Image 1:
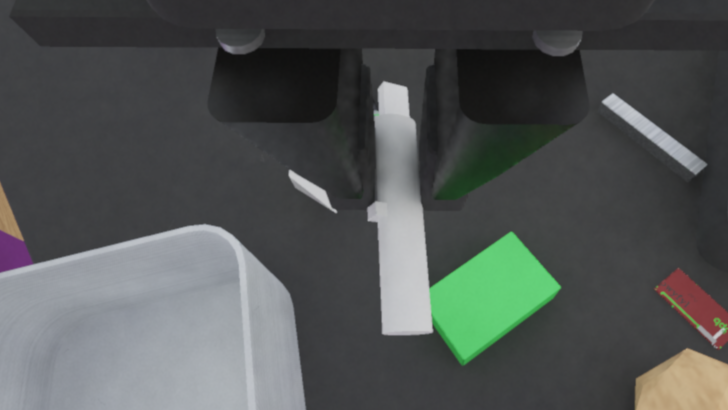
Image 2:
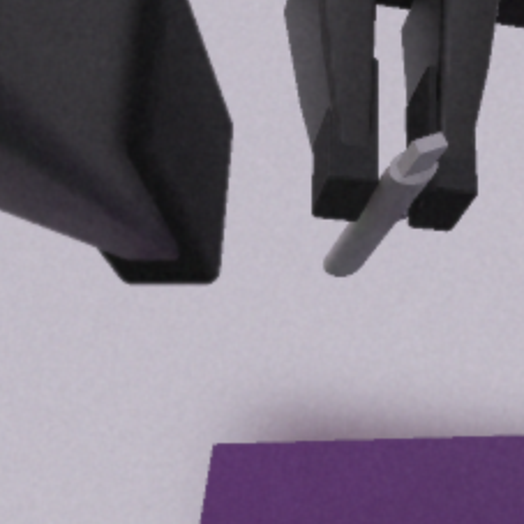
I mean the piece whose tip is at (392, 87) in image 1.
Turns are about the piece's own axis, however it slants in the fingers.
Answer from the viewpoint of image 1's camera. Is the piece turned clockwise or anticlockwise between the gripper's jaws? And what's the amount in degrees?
clockwise, 27°
